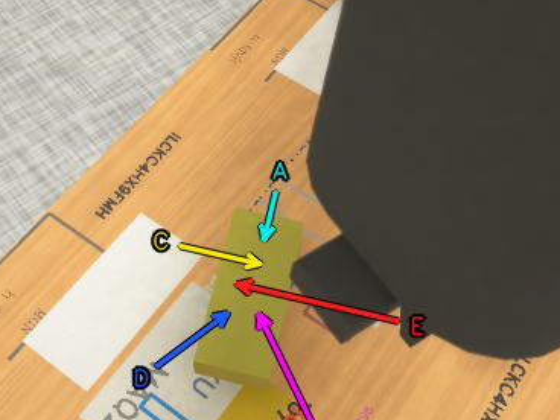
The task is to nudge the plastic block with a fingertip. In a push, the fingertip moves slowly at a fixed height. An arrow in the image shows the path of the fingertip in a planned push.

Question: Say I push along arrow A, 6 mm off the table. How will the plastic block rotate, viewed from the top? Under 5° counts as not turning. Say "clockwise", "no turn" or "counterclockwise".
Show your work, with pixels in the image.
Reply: The push goes from (275, 192) to (264, 239).
In the image, it goes mostly down.
The center of mass is at (250, 296).
The push's line passes through the center of mass.
Pushing down, through the center of mass, slides it with almost no turn.
Answer: no turn
